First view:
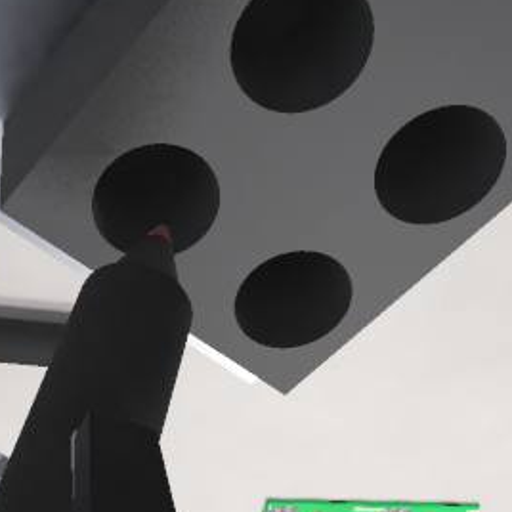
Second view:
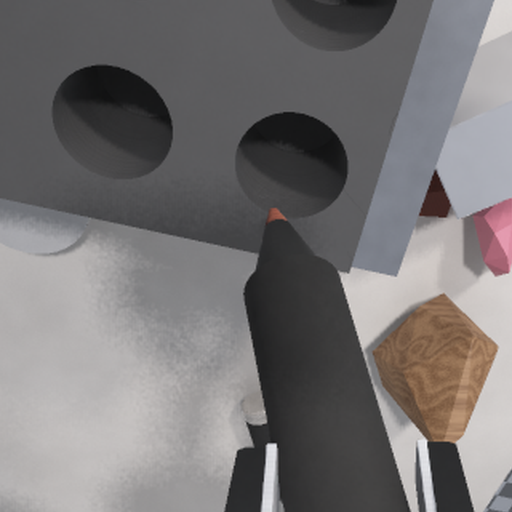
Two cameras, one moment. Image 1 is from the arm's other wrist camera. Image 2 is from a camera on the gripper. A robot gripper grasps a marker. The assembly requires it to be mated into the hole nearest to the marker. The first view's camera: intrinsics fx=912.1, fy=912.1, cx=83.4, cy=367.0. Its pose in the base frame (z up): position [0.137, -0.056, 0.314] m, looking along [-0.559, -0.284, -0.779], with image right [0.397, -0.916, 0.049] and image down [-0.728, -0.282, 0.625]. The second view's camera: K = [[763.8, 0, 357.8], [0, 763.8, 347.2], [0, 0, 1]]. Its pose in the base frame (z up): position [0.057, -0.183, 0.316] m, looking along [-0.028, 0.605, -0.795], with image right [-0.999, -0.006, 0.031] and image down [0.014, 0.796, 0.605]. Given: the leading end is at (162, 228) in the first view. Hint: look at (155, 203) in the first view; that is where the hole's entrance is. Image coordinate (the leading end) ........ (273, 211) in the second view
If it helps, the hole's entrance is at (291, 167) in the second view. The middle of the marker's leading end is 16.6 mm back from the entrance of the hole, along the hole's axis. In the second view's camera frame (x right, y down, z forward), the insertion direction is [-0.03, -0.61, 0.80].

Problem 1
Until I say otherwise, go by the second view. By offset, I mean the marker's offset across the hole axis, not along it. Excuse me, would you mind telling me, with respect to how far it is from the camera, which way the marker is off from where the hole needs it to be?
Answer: Too far from the camera

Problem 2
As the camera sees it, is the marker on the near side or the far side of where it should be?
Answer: the far side

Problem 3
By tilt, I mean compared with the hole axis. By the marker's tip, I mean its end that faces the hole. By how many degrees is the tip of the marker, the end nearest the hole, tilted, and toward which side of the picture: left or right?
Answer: 14° to the left

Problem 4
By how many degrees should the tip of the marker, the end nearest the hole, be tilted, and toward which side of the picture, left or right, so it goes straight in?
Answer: 14° to the right

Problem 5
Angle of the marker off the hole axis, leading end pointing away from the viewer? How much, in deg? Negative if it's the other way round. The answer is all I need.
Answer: -12

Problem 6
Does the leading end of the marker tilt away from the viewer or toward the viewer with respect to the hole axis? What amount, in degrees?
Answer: Toward, 12°

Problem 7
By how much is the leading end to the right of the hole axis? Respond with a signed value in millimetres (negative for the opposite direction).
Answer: -2.9

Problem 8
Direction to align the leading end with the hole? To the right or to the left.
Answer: Right
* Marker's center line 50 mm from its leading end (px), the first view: (94, 427)
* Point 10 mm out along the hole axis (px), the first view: (161, 229)
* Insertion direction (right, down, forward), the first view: [-0.05, -0.63, 0.78]
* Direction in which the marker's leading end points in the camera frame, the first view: [0.25, -0.67, 0.70]
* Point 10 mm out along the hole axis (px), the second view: (289, 187)
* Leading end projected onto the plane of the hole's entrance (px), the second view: (277, 177)
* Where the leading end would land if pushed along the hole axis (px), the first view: (152, 185)

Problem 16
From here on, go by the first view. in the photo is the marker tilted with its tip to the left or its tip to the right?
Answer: right

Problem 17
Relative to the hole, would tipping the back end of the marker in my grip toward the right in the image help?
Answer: Yes

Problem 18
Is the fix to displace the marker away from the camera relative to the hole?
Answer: Yes

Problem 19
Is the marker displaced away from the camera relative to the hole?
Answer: No
